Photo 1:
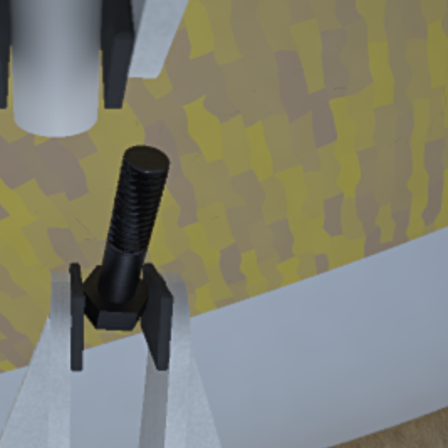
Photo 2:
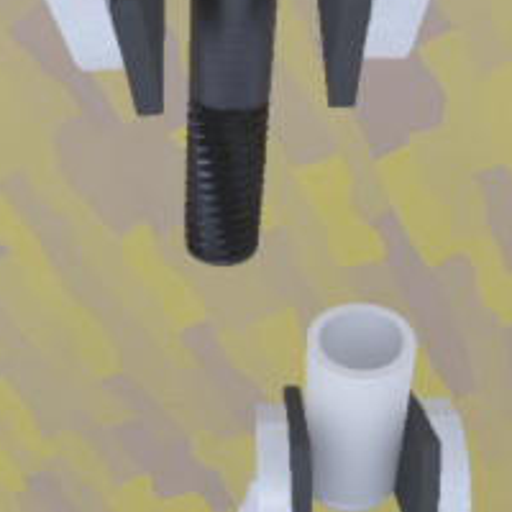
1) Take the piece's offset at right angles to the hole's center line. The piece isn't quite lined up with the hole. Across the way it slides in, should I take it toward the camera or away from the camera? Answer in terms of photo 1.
toward

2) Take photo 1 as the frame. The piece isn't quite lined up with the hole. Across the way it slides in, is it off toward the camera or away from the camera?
away

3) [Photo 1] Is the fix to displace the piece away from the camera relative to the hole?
No

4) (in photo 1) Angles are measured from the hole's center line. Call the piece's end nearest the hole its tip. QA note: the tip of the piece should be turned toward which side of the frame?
Left

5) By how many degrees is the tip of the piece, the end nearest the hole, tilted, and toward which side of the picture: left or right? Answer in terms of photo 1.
5° to the right

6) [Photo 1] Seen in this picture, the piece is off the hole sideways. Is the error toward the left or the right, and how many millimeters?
Toward the right, 14.3 mm
